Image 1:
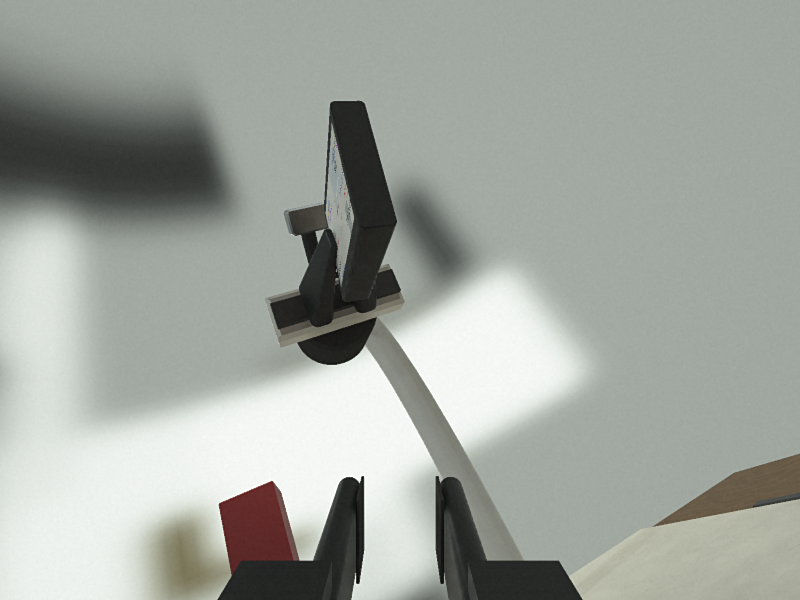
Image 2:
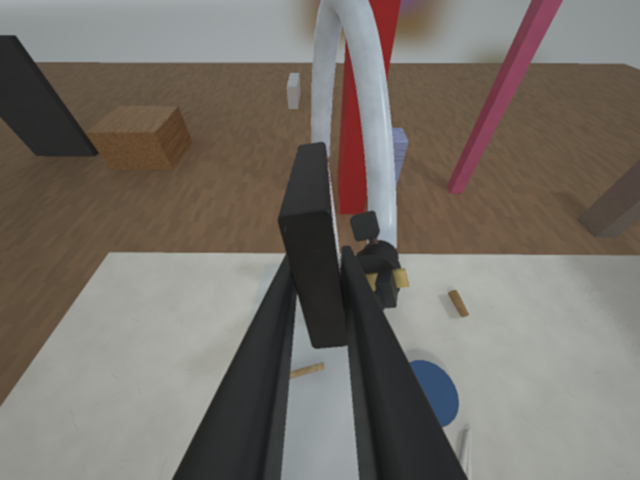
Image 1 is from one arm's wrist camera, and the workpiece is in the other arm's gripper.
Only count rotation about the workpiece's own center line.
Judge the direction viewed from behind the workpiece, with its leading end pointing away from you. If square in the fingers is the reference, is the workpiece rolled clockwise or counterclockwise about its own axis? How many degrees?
Counterclockwise, 8°

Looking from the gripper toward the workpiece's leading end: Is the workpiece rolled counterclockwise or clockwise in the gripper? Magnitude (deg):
Counterclockwise, 8°

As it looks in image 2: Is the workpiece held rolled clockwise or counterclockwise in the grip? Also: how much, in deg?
Counterclockwise, 8°

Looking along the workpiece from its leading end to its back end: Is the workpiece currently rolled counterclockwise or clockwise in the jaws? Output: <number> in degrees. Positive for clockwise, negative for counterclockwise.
8
